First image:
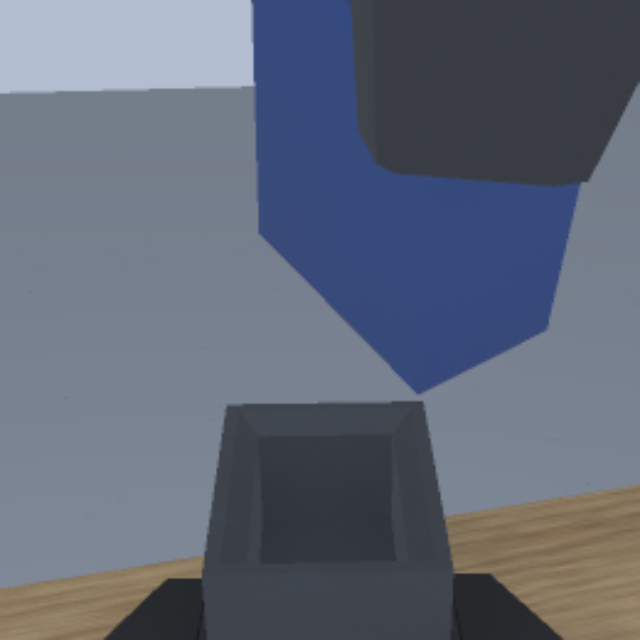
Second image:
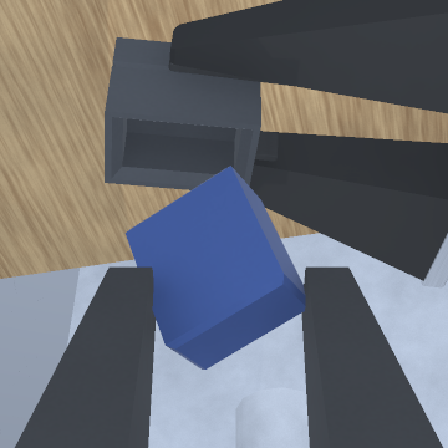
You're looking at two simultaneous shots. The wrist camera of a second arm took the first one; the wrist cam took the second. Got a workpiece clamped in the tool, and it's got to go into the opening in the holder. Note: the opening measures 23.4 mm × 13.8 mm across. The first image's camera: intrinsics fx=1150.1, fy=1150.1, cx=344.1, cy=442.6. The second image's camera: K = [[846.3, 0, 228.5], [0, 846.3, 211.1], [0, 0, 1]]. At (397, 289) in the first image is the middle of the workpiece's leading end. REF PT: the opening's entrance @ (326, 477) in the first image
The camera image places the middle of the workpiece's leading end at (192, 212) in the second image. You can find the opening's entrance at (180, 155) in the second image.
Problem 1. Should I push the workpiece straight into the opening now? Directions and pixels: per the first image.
Not yet. Tilt the workpiece's tail end 2.4° to the left and 20.4° away from the viewer, pivoting on its leading end. Roll it 33.8° clockwise, as seen from its tail end. Shift the workpiece 6.2 mm to the left and 2.7 mm away from the viewer. Then guide it straight in.
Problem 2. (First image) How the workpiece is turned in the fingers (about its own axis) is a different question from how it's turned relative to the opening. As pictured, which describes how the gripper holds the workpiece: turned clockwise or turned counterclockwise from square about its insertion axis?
It's held turned counterclockwise from square.
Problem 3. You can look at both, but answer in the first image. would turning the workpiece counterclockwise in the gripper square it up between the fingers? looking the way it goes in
no
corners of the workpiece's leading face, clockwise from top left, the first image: (275, 244), (377, 201), (527, 336), (419, 390)
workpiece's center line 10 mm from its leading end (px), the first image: (405, 190)
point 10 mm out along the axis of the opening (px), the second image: (177, 192)
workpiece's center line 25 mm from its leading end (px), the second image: (240, 323)
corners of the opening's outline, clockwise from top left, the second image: (122, 125), (241, 136), (233, 183), (121, 173)
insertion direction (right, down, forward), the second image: [0.01, -0.76, 0.64]
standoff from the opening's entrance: 19.7 mm
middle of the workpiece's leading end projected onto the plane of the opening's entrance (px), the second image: (196, 135)
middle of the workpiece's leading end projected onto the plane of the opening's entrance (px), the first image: (393, 492)
